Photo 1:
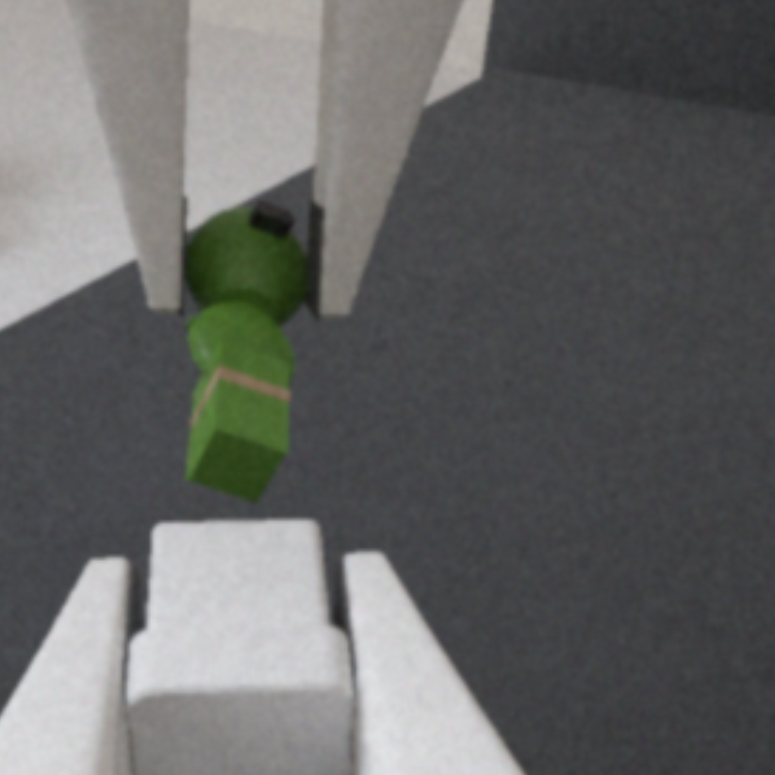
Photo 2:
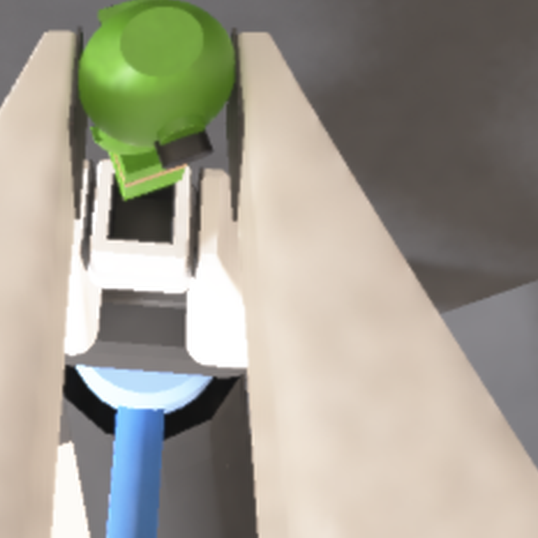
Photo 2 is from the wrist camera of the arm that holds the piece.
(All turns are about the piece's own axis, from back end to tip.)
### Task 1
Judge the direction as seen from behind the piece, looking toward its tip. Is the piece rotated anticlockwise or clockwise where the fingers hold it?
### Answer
anticlockwise
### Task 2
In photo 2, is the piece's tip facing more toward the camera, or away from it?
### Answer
away
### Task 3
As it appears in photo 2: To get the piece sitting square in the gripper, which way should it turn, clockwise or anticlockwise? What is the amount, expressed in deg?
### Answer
20 degrees clockwise
